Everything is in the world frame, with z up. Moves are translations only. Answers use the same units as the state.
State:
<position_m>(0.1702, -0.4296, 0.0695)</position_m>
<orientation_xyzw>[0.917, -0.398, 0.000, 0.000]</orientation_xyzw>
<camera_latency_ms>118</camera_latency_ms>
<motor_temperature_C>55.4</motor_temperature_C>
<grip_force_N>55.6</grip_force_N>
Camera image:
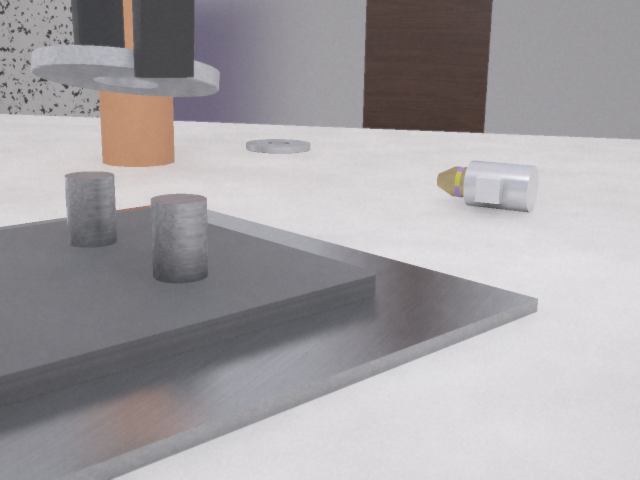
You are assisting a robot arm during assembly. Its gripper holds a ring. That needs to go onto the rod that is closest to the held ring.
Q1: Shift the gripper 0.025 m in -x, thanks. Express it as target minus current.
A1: (-0.0250, 0.0000, 0.0000)
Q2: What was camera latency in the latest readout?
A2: 118 ms
